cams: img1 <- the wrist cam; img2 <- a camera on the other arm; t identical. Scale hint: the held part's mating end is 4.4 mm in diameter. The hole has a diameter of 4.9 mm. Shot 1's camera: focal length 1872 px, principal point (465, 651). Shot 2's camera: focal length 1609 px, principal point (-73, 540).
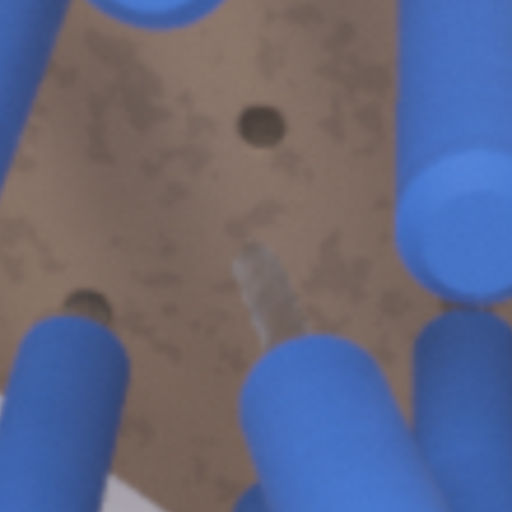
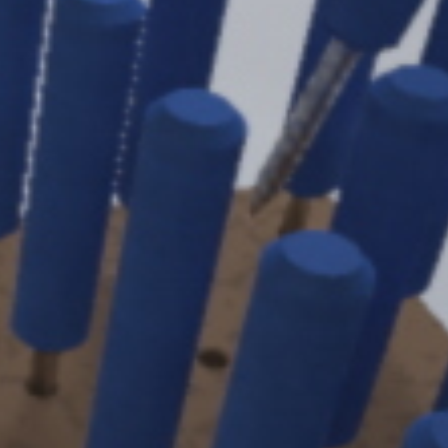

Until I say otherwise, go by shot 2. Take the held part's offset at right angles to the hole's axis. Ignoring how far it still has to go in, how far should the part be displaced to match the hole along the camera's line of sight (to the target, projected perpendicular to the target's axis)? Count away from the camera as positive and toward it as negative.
-1 mm
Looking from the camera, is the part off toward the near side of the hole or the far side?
Far side
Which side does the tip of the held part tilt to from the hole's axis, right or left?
left
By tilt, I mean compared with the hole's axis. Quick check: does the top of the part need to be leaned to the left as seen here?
Yes.
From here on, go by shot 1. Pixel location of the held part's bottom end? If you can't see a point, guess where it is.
(246, 239)
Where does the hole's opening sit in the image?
(262, 130)
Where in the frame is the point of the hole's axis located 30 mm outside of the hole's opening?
(242, 268)
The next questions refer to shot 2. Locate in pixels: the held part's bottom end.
(250, 217)
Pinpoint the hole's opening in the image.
(213, 358)
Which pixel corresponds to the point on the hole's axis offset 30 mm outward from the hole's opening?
(251, 201)
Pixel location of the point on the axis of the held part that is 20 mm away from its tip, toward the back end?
(312, 107)
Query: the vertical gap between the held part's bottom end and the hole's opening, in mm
27
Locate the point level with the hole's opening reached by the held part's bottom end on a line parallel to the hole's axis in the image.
(216, 354)
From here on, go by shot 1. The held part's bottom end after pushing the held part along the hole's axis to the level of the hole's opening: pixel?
(263, 119)
